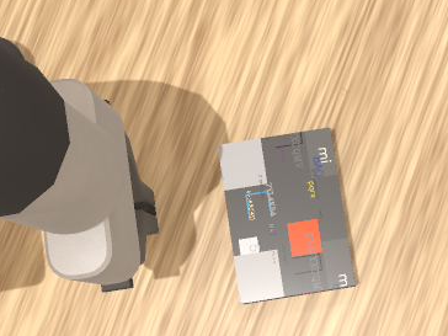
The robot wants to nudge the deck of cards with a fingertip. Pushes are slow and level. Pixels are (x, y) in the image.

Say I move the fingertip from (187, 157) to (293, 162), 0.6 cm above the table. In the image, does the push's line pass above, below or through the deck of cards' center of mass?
Above it

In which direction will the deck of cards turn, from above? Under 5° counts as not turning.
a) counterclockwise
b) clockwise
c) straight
b
